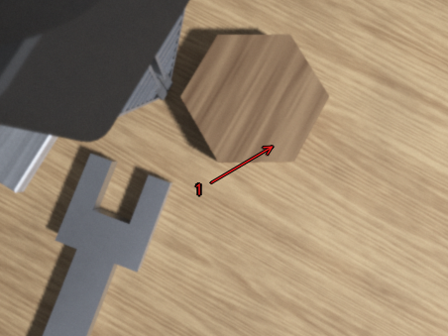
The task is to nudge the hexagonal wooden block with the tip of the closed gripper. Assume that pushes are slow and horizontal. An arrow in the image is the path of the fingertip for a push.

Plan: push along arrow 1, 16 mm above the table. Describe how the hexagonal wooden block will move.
It slides, and turns counterclockwise by about 25° (seen from above).
